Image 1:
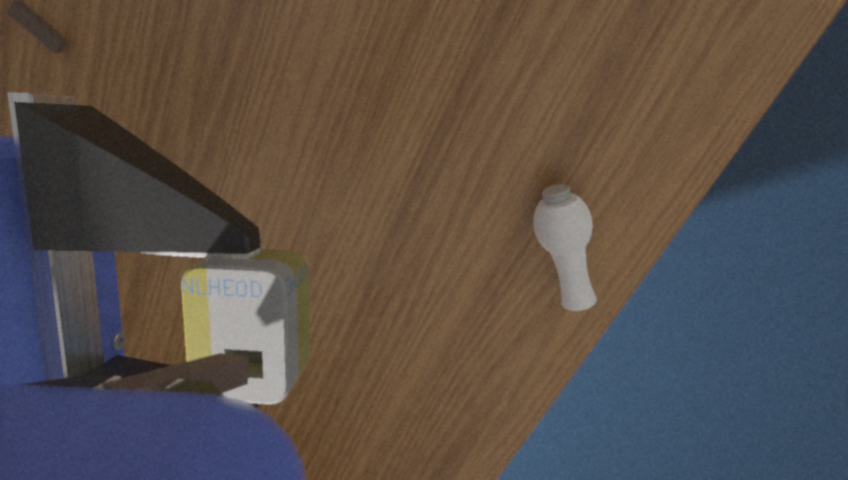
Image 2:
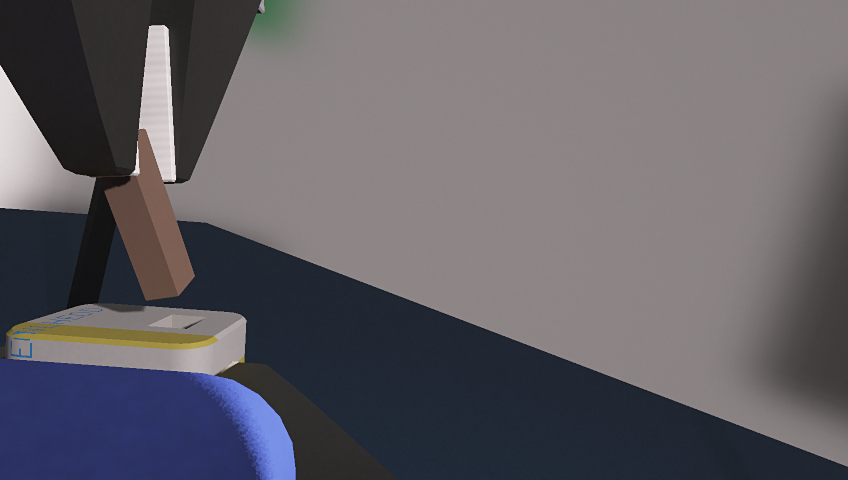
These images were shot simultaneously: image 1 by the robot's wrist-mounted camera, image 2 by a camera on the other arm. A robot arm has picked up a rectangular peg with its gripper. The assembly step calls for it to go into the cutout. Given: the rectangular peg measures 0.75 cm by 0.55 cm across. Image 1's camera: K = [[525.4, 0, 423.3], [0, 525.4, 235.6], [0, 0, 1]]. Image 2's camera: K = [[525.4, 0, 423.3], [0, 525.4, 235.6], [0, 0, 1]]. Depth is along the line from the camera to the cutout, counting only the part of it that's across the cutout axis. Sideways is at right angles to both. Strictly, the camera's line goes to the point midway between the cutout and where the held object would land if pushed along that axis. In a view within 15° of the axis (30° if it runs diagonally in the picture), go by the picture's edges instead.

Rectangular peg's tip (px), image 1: [234, 368]
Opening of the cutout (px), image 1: [243, 363]
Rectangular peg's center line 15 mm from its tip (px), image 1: [177, 385]
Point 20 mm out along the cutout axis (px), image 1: [199, 412]
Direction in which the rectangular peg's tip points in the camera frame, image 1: [0.37, 0.02, 0.93]
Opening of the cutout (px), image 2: [179, 321]
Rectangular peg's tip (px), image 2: [171, 288]
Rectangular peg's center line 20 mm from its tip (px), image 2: [132, 178]
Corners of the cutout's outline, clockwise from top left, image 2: [147, 325], [172, 314], [208, 317], [186, 328]
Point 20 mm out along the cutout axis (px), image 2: [183, 206]
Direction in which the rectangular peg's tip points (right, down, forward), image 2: [0.14, 0.92, 0.37]
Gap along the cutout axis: 0.55 cm
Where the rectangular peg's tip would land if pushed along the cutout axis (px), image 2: [170, 320]
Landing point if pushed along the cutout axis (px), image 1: [245, 356]
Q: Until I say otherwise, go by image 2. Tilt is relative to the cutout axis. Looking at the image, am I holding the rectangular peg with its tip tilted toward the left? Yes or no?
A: No
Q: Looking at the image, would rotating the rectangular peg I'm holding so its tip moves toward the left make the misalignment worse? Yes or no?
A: No
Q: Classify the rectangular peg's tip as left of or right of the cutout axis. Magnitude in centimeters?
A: Left, 0.14 cm
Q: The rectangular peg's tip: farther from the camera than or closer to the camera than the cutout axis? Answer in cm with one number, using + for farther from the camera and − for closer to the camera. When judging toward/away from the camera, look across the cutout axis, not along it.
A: 0.11
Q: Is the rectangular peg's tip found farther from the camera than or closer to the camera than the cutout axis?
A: Farther
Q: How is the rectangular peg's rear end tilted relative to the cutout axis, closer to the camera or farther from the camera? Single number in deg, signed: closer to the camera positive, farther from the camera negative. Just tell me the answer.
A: 12
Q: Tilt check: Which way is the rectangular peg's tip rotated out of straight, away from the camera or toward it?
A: The tip is rotated 12° away from the camera.
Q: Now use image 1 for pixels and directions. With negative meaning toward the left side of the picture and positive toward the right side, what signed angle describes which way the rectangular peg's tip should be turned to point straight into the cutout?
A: -21°
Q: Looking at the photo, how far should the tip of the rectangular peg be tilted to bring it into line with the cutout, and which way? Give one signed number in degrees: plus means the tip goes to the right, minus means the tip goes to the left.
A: -21°
